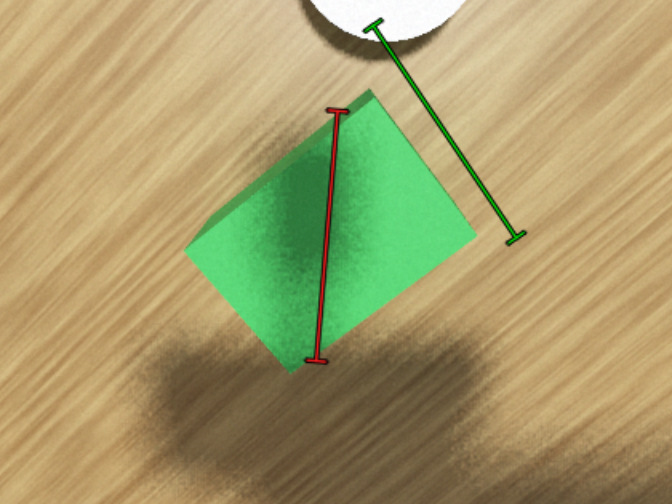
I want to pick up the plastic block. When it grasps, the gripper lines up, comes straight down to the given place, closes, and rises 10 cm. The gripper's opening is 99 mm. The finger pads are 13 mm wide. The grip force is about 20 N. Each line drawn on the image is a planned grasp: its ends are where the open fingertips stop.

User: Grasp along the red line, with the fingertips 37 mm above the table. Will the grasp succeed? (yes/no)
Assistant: no
